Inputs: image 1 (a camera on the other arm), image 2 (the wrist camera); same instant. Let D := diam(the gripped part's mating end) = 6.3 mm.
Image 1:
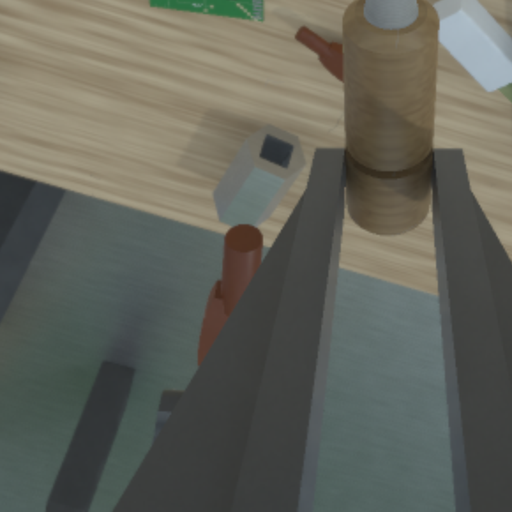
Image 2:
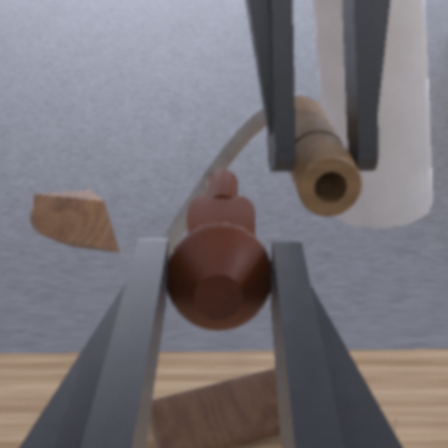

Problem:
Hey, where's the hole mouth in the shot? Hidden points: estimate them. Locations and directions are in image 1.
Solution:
[388, 202]

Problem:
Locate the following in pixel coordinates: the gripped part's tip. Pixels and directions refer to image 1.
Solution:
[243, 237]

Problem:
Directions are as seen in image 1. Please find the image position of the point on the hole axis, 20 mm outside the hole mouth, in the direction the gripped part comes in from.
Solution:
[387, 278]

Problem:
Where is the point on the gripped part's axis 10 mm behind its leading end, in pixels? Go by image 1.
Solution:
[240, 280]

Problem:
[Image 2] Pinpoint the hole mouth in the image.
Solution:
[330, 187]

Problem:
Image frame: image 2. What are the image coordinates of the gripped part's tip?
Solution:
[222, 183]

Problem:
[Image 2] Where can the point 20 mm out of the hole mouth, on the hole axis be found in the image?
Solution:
[352, 230]

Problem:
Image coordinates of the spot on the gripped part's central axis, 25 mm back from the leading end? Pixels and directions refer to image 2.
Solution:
[220, 229]

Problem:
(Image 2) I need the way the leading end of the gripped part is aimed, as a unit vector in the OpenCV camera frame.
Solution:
[-0.06, -0.16, 0.99]

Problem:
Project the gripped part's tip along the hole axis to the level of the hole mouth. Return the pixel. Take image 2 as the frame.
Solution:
[219, 174]

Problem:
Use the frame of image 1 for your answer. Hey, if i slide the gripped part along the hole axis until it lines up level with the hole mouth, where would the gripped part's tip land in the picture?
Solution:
[241, 218]

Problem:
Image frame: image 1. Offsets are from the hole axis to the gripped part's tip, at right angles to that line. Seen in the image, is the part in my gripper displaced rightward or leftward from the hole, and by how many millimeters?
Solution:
Leftward, 23.5 mm

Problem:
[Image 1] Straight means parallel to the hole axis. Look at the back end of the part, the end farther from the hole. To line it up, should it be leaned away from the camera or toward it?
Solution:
Away

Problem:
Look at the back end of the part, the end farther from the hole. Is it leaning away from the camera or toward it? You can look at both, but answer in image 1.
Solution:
Toward it

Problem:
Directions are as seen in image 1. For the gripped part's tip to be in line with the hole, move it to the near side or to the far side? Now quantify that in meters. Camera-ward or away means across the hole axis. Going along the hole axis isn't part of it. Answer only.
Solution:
far side, 0.0008 m

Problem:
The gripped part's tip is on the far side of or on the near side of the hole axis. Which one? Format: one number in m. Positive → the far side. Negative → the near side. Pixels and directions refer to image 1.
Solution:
-0.0008

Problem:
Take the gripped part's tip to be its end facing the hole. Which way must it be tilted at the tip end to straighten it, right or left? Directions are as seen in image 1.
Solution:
left
